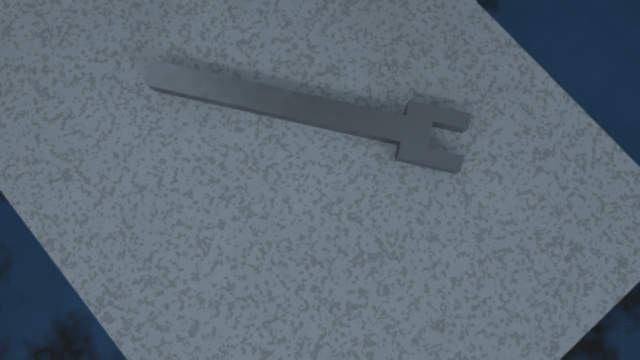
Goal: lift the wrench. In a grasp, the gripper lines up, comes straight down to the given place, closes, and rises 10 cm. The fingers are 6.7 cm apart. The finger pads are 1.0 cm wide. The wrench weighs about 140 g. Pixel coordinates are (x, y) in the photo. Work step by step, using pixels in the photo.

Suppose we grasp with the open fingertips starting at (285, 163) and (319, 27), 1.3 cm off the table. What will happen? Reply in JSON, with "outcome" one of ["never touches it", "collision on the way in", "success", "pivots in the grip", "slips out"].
Way in: clear.
Between the pads: nothing. They close 0.5 cm short of it.
Answer: {"outcome": "never touches it"}
